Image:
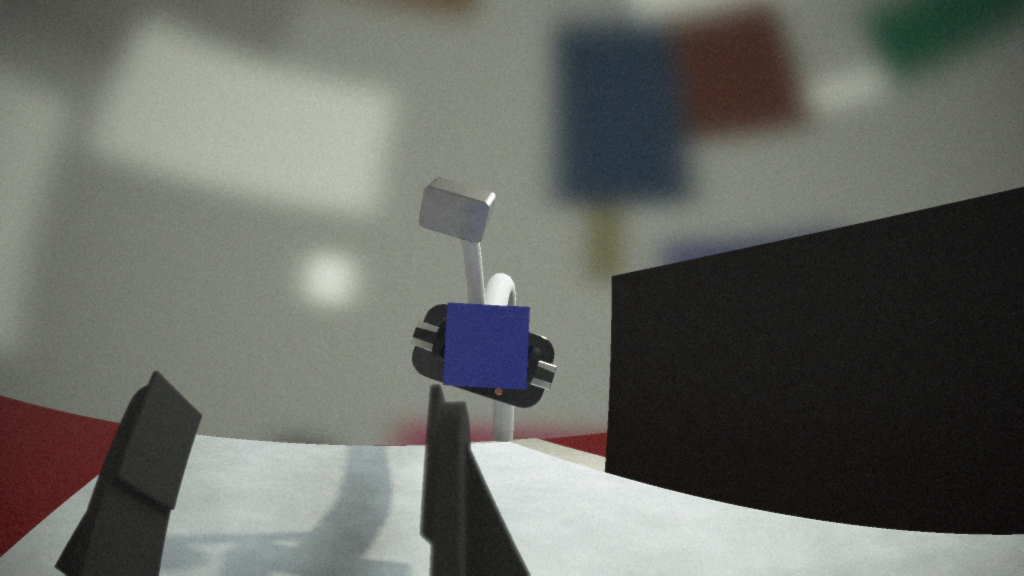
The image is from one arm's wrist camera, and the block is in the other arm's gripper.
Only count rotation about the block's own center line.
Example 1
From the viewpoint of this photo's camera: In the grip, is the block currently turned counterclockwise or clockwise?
Counterclockwise
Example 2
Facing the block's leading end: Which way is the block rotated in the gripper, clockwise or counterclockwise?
Counterclockwise
